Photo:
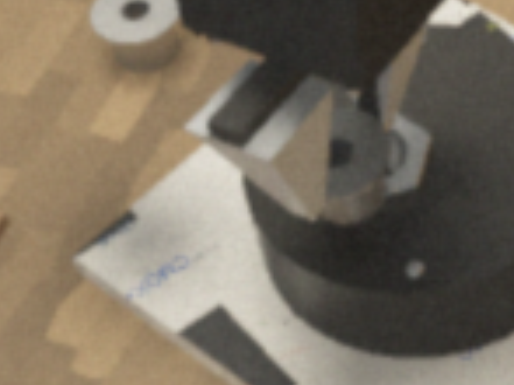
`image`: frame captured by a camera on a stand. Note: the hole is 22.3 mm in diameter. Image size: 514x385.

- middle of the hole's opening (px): [368, 153]
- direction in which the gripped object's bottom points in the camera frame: [0.10, 0.50, 0.86]
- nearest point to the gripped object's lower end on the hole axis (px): [367, 144]
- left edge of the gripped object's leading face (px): [310, 199]
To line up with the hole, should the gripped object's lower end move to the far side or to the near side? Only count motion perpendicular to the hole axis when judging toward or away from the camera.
far side
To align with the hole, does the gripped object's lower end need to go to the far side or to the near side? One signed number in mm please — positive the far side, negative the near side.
+15.0
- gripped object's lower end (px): [348, 190]
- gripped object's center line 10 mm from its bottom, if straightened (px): [343, 166]
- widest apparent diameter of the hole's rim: 79 px
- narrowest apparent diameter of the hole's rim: 59 px
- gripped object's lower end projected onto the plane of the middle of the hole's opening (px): [350, 198]
